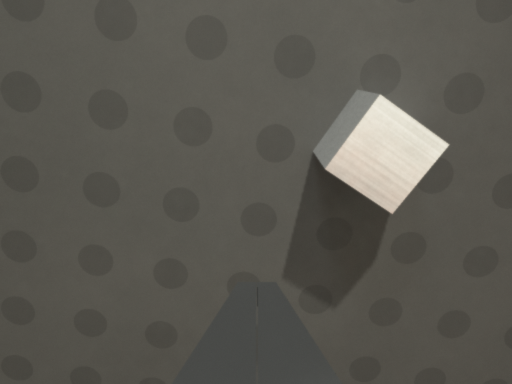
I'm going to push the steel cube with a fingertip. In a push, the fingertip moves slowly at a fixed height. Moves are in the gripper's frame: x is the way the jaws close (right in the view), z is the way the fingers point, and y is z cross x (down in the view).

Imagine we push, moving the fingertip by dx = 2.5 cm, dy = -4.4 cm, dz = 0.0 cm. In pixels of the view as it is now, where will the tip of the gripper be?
(341, 162)

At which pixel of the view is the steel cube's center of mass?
(373, 148)

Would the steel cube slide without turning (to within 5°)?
No.
